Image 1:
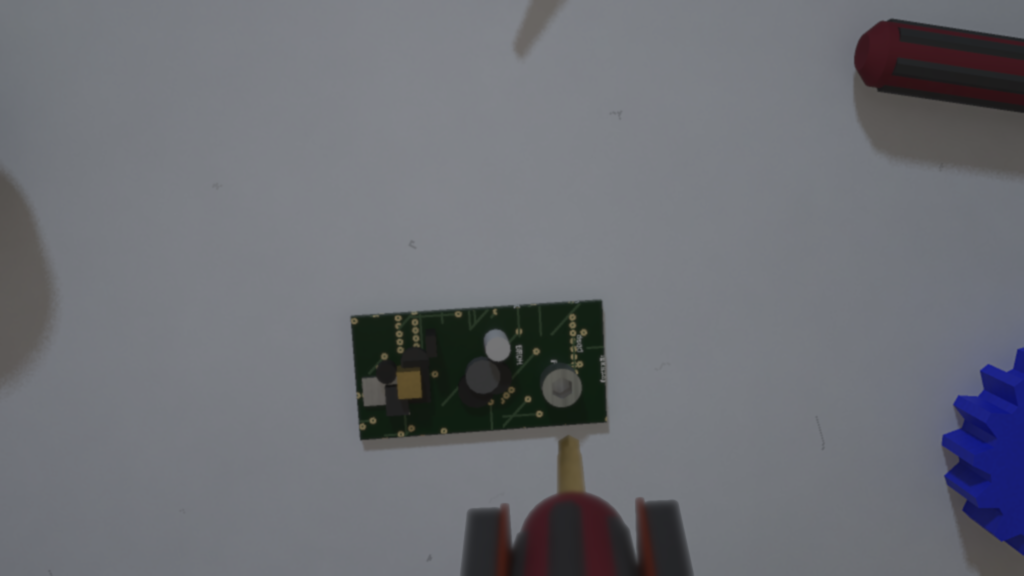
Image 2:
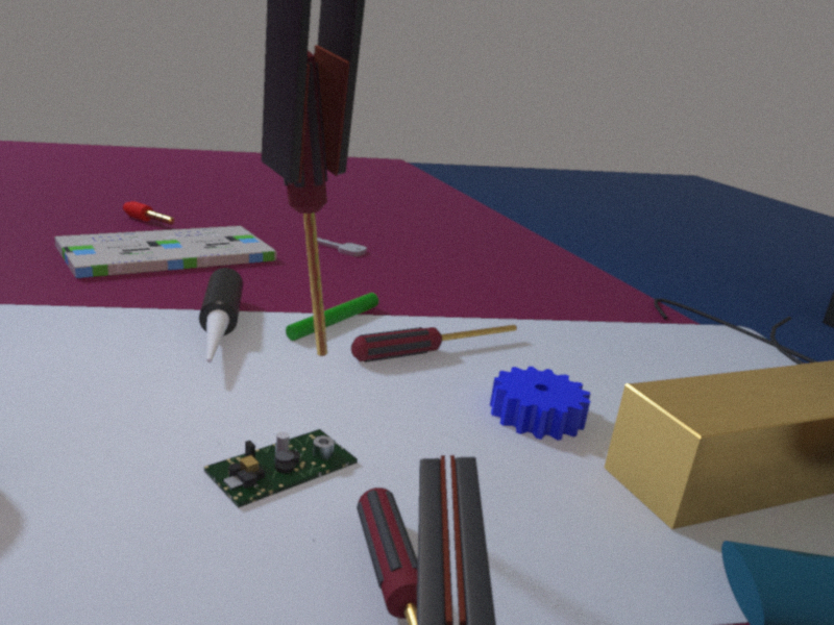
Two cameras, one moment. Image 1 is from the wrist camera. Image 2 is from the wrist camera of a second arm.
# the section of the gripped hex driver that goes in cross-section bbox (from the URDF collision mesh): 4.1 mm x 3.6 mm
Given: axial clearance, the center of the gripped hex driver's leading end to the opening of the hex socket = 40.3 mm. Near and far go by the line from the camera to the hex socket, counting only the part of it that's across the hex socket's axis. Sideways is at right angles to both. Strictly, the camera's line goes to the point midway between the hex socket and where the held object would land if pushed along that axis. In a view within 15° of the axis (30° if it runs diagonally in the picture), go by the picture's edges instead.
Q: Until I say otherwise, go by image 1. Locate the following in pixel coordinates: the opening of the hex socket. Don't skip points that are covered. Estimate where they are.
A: (562,388)
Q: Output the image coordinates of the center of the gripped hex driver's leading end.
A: (569,446)
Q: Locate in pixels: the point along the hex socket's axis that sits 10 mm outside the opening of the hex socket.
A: (567,400)
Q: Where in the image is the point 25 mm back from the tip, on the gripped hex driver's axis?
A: (570,479)
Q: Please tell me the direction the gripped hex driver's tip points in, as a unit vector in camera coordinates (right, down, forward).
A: [0.04, -0.07, 1.00]
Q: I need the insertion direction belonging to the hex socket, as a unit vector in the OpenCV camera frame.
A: [-0.07, -0.16, 0.98]
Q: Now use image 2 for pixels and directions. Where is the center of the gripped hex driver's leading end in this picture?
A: (322,354)
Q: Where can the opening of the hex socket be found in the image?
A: (323,441)
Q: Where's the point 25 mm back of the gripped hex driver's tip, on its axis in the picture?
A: (316,293)
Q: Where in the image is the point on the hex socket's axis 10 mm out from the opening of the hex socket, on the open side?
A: (325,420)
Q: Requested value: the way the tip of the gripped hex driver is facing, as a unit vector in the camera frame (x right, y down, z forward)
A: [0.04, 0.93, 0.38]
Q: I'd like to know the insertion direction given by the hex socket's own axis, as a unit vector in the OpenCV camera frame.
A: [-0.11, 0.92, 0.38]
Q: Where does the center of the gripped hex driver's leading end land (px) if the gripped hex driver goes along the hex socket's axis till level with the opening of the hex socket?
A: (316,444)
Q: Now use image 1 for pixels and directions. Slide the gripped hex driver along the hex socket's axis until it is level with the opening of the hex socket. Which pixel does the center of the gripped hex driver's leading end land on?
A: (545,389)
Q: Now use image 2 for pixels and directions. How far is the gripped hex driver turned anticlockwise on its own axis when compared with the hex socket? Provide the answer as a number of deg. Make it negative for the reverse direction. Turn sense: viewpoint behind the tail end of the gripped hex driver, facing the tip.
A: 0
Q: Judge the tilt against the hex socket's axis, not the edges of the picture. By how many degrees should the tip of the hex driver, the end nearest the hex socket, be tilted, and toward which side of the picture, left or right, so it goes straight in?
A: 9° to the left
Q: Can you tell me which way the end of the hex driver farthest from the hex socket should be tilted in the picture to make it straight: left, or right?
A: Right
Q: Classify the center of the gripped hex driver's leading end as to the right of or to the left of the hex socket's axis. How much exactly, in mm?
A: 2.9 mm left
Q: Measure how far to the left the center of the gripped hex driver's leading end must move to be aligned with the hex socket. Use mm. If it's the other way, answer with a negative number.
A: -2.9
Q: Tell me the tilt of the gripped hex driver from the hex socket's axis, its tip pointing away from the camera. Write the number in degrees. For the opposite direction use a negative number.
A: -1
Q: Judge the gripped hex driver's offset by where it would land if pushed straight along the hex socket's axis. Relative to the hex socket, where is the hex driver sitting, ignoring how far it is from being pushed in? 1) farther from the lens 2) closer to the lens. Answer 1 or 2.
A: 2
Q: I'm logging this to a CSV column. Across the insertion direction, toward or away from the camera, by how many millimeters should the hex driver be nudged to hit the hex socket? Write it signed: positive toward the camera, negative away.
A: -2.2
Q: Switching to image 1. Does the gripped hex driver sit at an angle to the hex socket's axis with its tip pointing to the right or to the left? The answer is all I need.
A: Right
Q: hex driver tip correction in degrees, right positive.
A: -4
